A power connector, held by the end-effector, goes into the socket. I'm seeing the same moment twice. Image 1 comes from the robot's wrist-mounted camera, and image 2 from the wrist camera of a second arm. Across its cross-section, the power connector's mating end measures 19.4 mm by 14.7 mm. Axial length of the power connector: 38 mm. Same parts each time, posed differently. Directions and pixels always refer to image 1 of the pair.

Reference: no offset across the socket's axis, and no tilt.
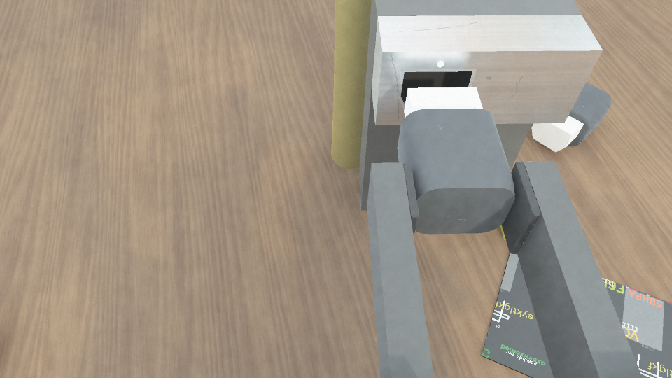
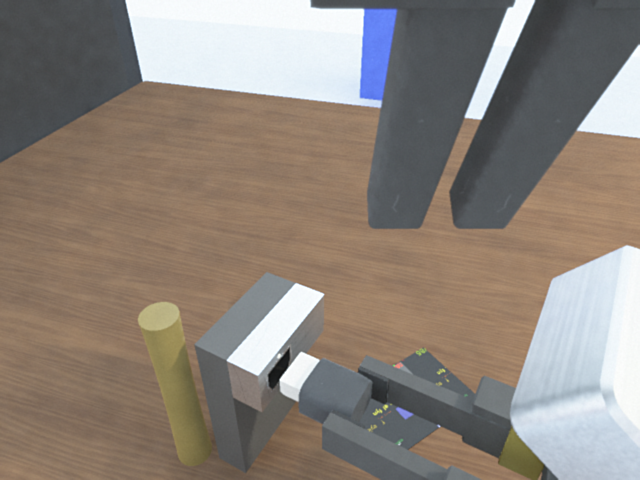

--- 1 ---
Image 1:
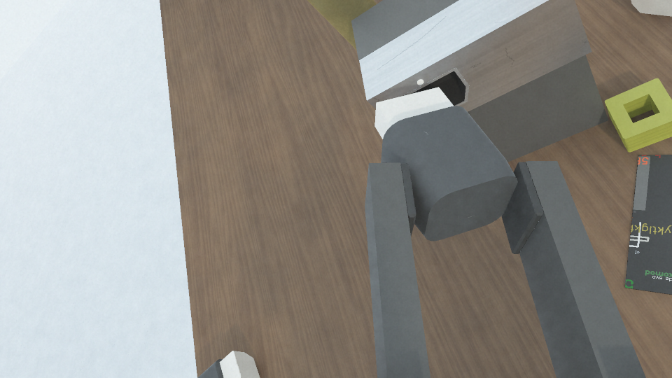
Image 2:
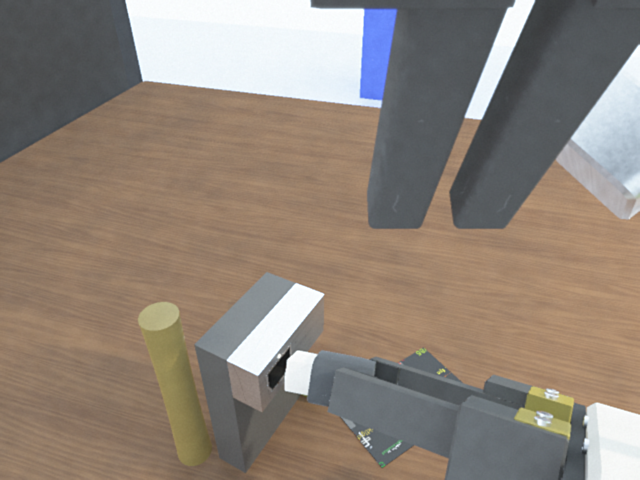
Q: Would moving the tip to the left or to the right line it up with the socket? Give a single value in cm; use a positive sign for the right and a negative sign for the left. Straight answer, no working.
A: 0.98
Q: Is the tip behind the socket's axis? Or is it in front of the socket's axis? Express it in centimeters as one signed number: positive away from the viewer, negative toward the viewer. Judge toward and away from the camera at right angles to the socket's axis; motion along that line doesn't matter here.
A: -1.03
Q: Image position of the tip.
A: (405, 114)
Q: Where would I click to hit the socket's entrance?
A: (435, 98)
